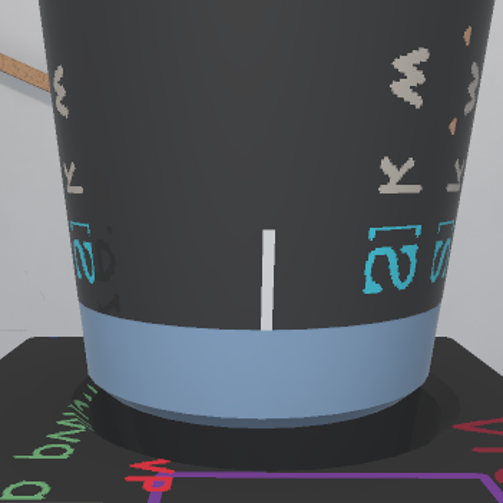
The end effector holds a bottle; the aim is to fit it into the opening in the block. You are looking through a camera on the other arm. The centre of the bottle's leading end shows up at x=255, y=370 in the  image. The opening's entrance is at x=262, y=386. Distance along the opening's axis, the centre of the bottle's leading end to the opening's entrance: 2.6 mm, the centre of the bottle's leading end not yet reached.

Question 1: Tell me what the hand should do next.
It's lined up and straight, so push it straight in.
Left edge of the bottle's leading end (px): x=108, y=368
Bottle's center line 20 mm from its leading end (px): x=258, y=224
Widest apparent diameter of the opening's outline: 358 px
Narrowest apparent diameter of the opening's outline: 119 px
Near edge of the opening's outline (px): x=262, y=462
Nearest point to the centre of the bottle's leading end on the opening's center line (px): x=263, y=370
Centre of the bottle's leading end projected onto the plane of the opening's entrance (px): x=255, y=386
